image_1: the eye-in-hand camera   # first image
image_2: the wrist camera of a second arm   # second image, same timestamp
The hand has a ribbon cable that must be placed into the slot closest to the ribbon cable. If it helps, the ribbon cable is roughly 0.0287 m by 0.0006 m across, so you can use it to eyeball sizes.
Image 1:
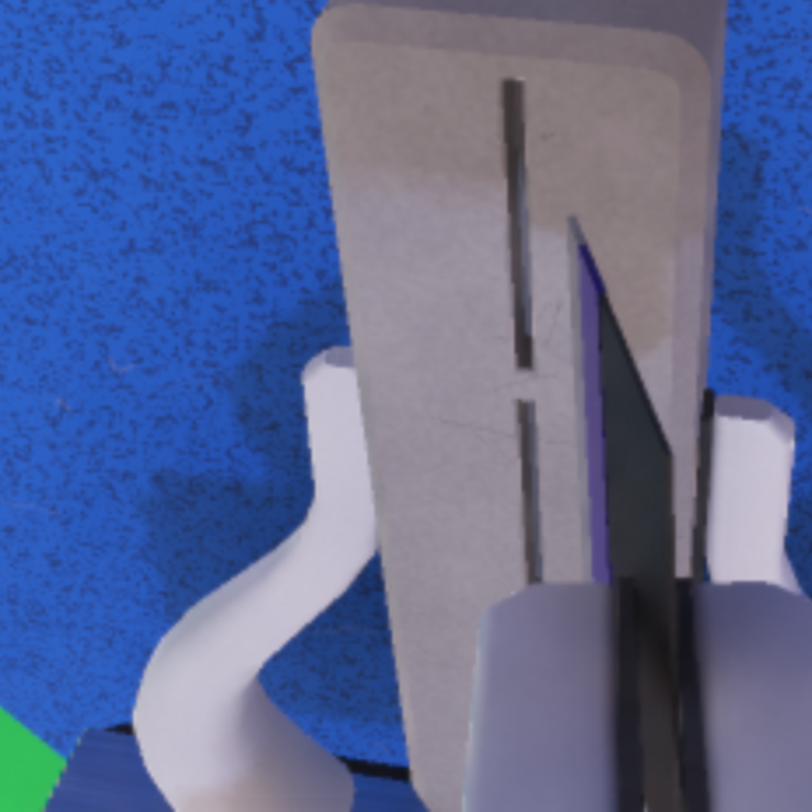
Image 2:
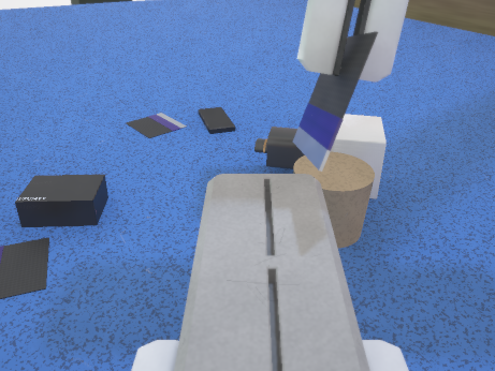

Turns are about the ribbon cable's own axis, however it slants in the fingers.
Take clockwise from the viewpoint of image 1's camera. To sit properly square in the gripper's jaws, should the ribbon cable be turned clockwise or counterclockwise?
Clockwise
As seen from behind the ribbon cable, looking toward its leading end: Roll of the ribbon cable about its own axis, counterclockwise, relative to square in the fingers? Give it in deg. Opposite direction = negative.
2
